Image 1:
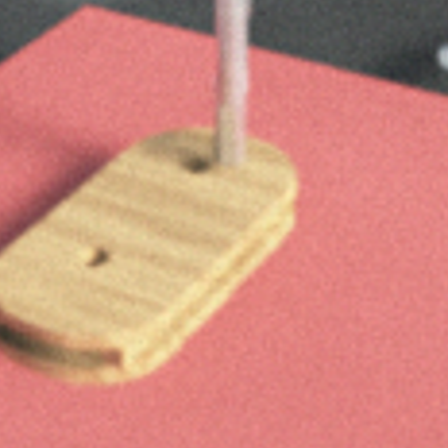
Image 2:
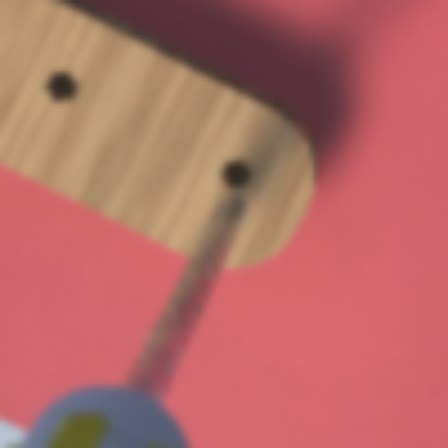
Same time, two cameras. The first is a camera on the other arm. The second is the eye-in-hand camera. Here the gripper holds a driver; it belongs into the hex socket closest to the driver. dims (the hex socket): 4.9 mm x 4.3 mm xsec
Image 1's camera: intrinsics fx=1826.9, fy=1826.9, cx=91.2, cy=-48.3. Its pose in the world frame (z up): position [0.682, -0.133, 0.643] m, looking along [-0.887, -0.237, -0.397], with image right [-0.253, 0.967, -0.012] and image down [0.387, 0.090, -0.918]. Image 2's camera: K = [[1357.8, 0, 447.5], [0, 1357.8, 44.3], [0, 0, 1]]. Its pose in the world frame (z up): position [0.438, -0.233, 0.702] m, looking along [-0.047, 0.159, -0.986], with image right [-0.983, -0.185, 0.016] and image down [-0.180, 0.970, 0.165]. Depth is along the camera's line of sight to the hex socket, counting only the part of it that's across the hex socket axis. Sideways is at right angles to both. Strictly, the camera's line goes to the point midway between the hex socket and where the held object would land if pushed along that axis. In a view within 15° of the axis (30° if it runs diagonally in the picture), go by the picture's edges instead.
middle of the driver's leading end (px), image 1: (229, 161)
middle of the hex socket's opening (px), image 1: (195, 165)
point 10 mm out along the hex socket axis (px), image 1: (196, 104)
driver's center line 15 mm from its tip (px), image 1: (231, 68)
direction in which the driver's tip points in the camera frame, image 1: [0.01, 0.92, 0.40]
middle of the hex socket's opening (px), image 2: (235, 174)
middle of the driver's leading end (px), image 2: (233, 208)
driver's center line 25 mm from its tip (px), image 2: (205, 264)
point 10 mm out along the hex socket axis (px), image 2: (225, 193)
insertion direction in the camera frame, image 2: [-0.02, -0.17, 0.99]
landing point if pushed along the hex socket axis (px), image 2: (234, 206)
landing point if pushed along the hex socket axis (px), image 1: (229, 168)
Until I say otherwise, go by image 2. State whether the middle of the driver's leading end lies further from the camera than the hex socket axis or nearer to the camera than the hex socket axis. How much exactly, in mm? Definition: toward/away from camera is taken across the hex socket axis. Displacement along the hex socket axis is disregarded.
4.5 mm further
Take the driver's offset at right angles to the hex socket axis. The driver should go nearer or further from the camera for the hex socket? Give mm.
Nearer, 4.5 mm.
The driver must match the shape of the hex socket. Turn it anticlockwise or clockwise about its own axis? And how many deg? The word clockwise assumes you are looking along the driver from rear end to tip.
Can't tell exactly from this view: probably between 30° clockwise and 5° anticlockwise. A closer look or another angle would help.
